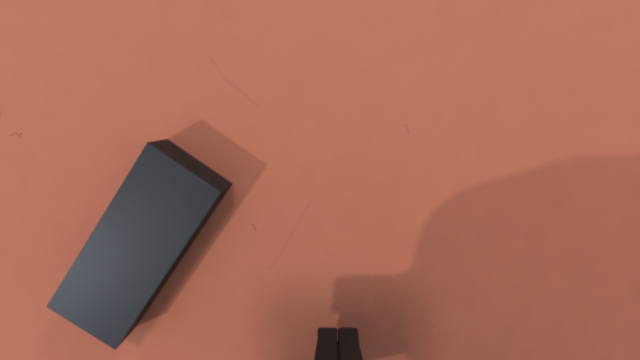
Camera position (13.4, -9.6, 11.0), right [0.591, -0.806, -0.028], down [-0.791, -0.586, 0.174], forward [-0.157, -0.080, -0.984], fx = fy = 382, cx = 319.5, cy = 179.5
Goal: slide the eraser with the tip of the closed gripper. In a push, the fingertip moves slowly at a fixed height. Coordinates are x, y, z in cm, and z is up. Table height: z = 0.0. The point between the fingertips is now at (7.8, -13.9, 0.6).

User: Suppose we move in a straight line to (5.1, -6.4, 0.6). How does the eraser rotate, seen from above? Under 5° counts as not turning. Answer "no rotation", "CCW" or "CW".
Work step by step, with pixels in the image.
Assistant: The push goes from (337, 351) to (76, 277).
In the image, it goes mostly left.
The center of mass is at (141, 243).
The push's line passes below the center of mass.
Pushing left, below the center of mass, turns it clockwise.
Answer: CW
